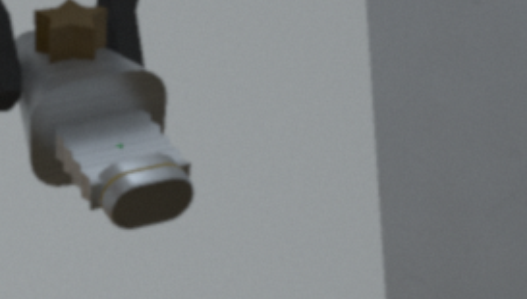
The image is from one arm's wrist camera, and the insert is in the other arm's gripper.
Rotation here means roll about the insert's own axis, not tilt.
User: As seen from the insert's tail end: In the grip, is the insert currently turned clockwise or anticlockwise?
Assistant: clockwise
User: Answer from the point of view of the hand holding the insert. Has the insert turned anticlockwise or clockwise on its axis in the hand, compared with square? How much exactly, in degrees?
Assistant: clockwise, 9°
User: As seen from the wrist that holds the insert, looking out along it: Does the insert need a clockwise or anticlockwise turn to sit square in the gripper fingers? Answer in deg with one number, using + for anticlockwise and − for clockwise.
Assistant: 9
